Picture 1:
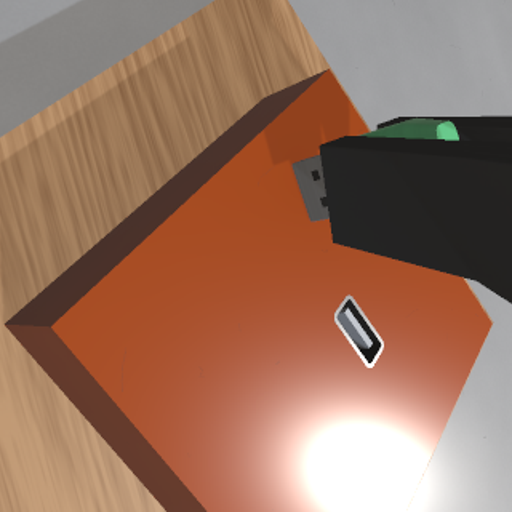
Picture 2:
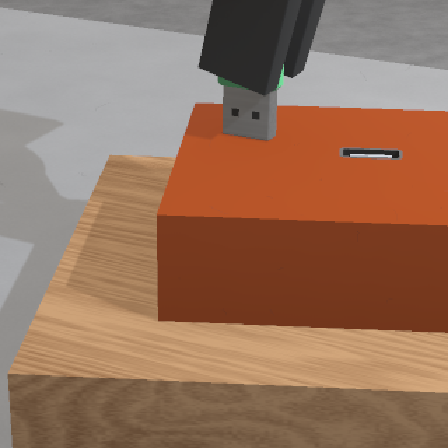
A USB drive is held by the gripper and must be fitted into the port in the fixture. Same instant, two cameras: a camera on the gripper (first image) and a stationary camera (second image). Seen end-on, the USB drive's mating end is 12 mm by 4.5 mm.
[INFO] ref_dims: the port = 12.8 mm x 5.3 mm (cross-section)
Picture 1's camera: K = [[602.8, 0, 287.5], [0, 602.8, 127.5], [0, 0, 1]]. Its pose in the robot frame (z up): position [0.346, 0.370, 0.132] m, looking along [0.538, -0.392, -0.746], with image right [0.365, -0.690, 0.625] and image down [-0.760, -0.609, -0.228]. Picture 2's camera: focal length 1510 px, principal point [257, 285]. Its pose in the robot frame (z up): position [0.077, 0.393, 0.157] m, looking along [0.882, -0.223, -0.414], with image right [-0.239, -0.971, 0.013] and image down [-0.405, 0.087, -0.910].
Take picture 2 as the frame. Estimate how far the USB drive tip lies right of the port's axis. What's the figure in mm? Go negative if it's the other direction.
-28.2

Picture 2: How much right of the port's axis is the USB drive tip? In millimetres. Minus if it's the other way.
-28.2

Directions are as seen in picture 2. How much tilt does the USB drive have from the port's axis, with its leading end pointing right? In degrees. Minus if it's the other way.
-1

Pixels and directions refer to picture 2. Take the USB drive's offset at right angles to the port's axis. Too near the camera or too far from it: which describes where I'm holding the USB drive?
Too far from it.

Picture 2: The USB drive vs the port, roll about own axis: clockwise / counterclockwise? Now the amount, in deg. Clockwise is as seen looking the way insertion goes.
clockwise, 21°

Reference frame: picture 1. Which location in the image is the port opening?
[359, 331]

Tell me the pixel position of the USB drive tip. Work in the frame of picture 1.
[307, 190]

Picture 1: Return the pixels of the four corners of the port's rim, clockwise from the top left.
[349, 297], [382, 344], [369, 365], [335, 317]

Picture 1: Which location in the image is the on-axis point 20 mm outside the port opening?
[441, 334]

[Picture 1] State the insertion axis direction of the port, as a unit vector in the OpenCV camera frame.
[-0.63, 0.23, 0.75]

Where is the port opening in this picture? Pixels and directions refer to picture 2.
[371, 153]

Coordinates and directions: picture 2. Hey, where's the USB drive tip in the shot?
[249, 135]

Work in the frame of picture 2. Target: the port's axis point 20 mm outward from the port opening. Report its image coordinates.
[375, 68]

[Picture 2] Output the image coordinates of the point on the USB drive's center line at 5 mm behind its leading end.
[249, 114]

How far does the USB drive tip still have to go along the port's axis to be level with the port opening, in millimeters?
0.2 mm

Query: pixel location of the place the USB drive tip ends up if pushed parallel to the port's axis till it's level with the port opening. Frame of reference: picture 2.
[249, 136]

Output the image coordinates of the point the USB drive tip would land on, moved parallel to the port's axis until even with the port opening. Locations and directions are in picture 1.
[307, 190]
